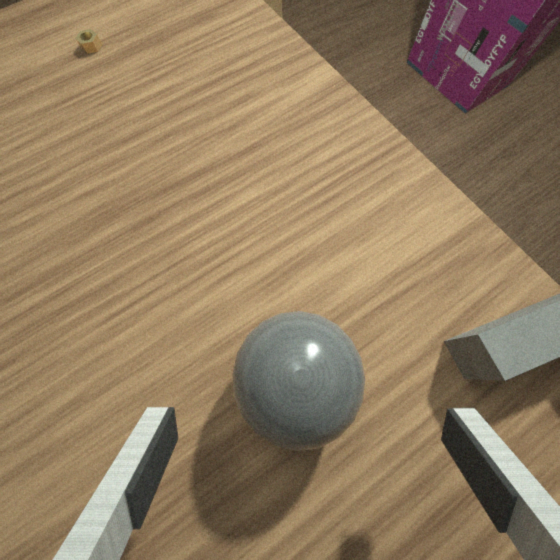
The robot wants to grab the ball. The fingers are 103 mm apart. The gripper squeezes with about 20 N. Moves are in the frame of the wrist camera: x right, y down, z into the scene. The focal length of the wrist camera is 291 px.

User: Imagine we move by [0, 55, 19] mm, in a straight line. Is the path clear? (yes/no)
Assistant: yes

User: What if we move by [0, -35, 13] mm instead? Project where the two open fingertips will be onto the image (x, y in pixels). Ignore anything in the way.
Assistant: [187, 326] and [426, 326]

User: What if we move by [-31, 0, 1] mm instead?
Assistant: [99, 420] and [361, 422]

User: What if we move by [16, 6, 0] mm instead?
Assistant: [218, 436] and [485, 438]

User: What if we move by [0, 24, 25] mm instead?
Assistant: [195, 446] and [413, 448]

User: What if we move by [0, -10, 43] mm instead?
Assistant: [205, 364] and [398, 365]

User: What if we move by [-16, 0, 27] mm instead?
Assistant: [164, 394] and [378, 395]

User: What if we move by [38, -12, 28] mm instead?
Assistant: [275, 370] and [489, 371]
